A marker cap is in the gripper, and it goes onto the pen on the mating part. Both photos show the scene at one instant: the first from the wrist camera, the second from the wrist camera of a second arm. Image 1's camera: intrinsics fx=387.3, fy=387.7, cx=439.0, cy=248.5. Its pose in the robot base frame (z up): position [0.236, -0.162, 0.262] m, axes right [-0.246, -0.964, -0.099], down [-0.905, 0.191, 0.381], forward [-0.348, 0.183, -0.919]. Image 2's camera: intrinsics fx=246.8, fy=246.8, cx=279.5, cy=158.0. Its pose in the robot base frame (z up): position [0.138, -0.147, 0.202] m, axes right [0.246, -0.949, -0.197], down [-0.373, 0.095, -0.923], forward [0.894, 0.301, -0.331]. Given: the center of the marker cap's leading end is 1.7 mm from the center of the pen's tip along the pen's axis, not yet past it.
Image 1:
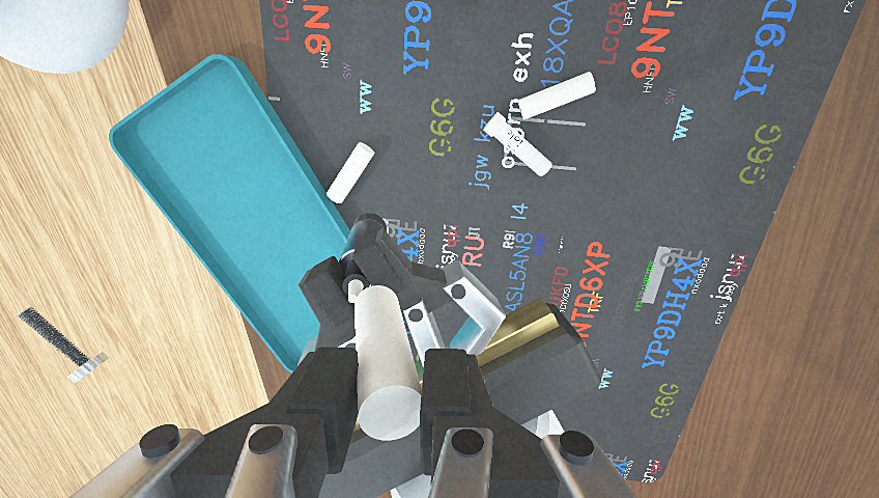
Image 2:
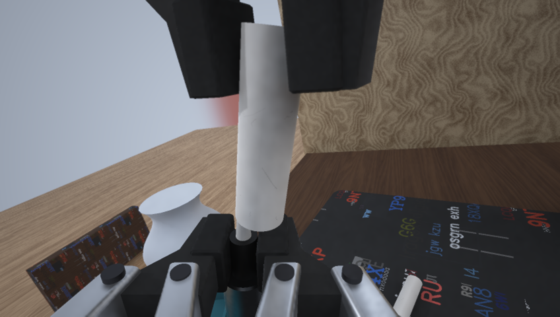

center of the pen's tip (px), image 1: (352, 298)
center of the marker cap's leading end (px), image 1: (376, 304)
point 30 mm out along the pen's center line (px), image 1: (337, 363)
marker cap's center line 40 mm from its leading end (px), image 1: (391, 402)
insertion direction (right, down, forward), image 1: [-0.10, -0.33, 0.94]
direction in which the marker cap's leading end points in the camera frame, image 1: [-0.22, -0.33, 0.92]
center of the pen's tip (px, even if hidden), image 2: (241, 210)
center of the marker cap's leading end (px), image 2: (259, 215)
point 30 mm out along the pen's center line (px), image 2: (234, 100)
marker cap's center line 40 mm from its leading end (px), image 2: (274, 44)
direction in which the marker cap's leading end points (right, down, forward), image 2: [-0.10, 0.89, 0.44]
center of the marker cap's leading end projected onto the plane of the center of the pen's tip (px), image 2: (259, 220)
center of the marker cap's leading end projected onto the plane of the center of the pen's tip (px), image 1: (377, 302)
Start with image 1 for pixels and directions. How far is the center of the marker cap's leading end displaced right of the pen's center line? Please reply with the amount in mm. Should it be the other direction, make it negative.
6.9
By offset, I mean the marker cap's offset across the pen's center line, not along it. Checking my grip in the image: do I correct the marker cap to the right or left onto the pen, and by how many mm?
Left, 6.9 mm
